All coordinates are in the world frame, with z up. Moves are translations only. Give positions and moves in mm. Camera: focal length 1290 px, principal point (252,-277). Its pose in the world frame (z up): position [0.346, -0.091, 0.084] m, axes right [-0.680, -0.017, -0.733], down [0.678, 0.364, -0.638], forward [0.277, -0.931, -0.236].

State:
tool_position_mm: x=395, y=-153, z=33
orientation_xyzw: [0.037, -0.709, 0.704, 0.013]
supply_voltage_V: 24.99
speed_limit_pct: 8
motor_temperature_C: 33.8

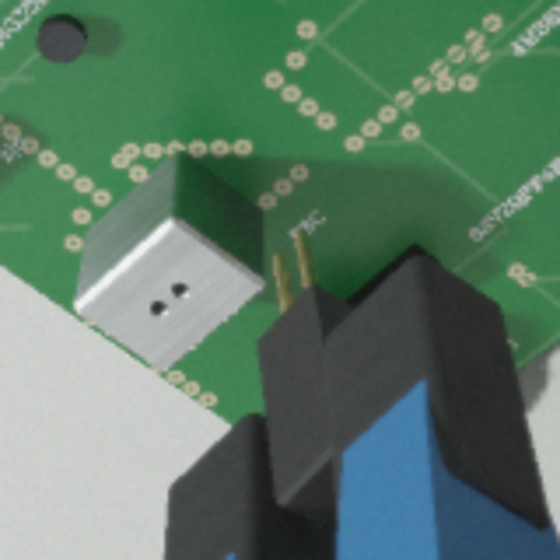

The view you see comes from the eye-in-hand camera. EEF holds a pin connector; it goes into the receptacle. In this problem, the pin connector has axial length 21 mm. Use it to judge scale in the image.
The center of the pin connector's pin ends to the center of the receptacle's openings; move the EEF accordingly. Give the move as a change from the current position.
x=13, y=-3, z=1
